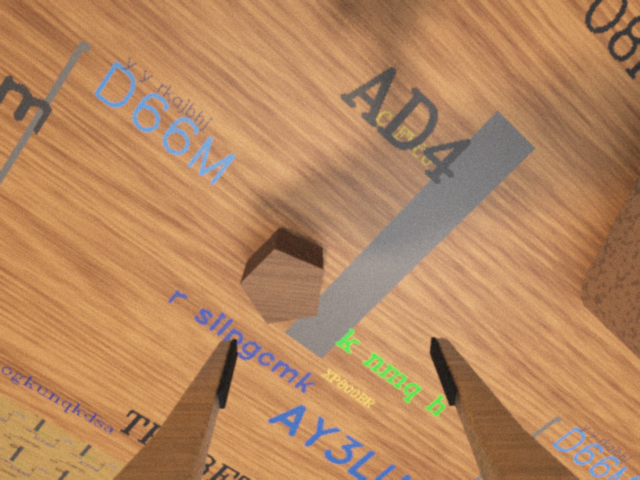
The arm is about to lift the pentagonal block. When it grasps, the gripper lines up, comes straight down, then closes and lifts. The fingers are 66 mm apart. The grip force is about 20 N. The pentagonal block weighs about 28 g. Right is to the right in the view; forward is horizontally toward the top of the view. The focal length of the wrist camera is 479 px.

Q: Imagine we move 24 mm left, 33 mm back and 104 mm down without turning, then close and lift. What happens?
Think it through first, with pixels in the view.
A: Open fingertips: [226, 288] and [342, 287]
Their height above the table: 28 mm
Way in: clear.
The fingers overlap it by 4 mm from their tips.
Width at the pads: 44 mm
Once gripped, the pads press on it about 20° from head-on.
Weight: about 28 g
Center of mass: [285, 276], 1 mm horizontally from the middle of where it's gripped
The pads can hold that.
Answer: It's held firmly, and lifts cleanly.

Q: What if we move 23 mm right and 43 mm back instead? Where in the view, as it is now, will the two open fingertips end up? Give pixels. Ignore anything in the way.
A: [306, 441] and [481, 439]

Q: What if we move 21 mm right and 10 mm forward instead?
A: [297, 319] and [494, 318]

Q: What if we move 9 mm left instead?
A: [212, 346] and [405, 345]

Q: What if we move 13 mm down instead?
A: [242, 325] and [421, 324]

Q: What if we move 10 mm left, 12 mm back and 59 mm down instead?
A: [235, 294] and [377, 292]

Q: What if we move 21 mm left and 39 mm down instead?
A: [199, 292] and [358, 291]

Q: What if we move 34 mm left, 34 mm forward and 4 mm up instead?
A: [117, 262] and [331, 261]
